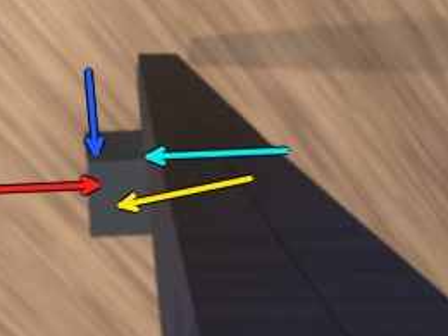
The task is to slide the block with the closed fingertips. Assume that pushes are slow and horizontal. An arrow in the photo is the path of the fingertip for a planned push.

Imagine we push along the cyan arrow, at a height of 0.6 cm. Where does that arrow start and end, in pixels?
From (285, 150) to (148, 156)

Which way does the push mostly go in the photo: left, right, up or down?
left

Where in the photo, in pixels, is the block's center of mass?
(124, 181)

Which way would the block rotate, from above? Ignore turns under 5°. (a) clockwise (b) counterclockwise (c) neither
b
